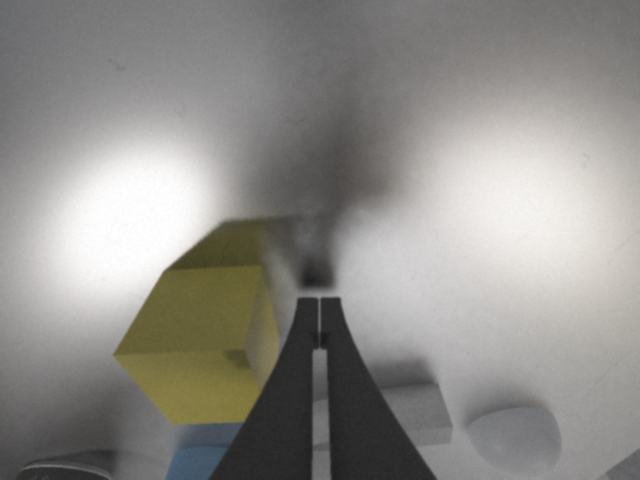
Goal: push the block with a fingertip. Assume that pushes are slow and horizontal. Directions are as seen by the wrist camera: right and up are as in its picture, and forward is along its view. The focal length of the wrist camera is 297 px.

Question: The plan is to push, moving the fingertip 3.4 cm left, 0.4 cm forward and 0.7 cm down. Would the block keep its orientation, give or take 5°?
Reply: Yes

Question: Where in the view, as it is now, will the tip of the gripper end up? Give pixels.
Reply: [239, 318]

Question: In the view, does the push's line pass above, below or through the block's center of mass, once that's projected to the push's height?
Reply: Through it

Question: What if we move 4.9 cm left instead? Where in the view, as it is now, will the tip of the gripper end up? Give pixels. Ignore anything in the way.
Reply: [200, 305]
